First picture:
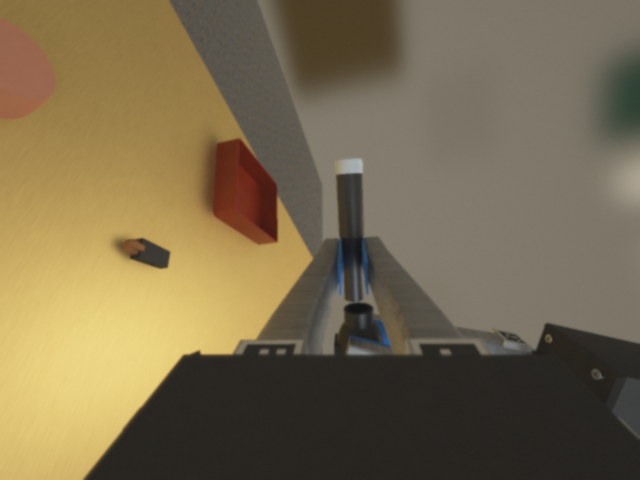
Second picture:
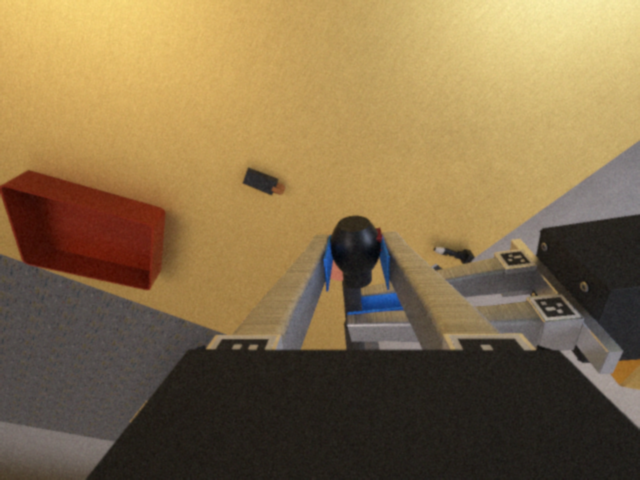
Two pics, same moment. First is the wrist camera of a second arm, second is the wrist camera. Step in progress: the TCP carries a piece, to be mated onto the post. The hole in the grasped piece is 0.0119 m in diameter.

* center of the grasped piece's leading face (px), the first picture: (358, 307)
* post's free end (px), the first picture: (354, 298)
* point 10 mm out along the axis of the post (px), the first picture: (354, 314)
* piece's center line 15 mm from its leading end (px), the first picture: (359, 332)
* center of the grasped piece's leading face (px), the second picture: (357, 279)
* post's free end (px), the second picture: (351, 282)
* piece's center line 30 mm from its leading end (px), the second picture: (354, 234)
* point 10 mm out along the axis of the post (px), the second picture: (350, 269)
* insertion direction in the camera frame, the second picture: [0.11, 0.84, 0.53]
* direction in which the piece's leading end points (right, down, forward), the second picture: [0.12, 0.84, 0.53]
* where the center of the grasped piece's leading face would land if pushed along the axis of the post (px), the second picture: (357, 284)
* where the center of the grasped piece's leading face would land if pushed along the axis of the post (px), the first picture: (358, 300)

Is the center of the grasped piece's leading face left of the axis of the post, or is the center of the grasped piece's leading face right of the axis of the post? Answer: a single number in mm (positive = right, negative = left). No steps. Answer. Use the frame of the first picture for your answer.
2.2

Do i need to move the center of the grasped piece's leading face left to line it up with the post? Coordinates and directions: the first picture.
yes

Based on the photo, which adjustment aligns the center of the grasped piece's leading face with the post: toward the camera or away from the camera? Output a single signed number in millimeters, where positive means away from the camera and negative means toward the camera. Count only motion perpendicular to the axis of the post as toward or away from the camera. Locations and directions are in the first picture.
3.8

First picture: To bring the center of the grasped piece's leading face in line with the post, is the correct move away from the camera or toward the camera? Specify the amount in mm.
away, 3.8 mm
